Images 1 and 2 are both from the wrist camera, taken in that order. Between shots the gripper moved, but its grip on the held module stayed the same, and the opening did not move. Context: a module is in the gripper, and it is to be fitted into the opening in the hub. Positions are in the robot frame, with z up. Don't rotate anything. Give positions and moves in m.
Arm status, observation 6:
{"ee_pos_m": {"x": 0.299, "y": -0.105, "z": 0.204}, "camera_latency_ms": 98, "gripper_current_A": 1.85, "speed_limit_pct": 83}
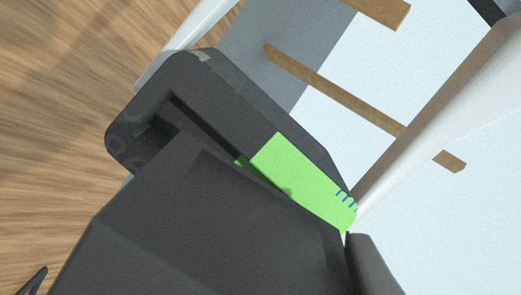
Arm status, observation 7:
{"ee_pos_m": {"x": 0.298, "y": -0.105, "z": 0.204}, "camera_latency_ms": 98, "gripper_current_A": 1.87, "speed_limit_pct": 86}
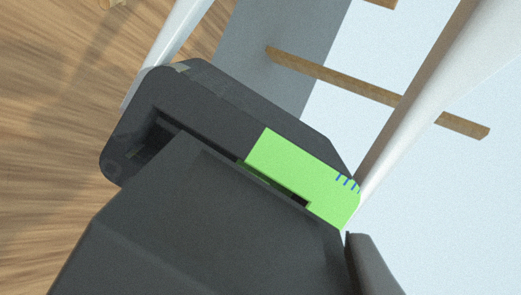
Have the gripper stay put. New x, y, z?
{"x": 0.298, "y": -0.105, "z": 0.204}
